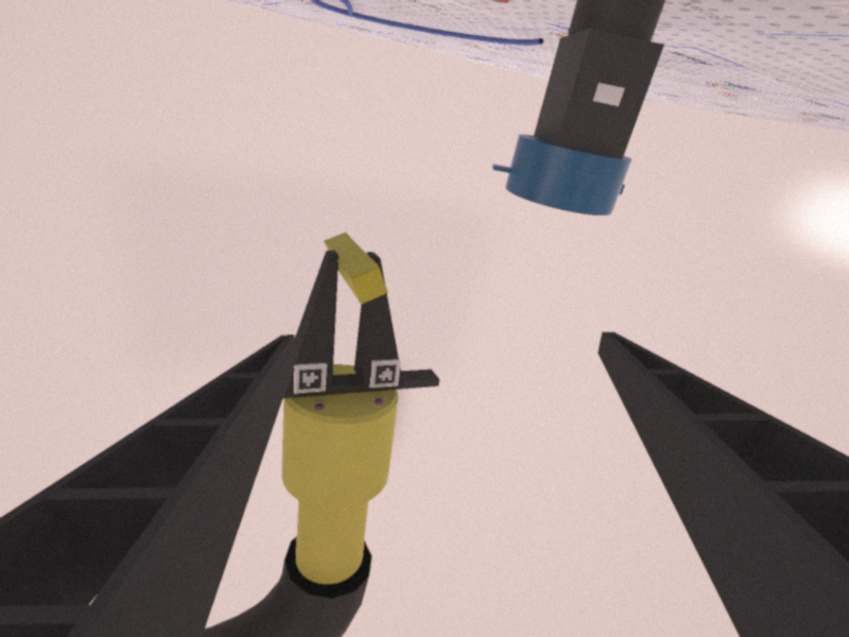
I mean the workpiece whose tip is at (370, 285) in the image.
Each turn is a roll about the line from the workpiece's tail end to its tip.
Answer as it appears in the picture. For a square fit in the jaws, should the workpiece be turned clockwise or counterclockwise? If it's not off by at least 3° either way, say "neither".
Clockwise

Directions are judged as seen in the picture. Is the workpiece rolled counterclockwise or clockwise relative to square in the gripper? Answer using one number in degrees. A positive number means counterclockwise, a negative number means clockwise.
25
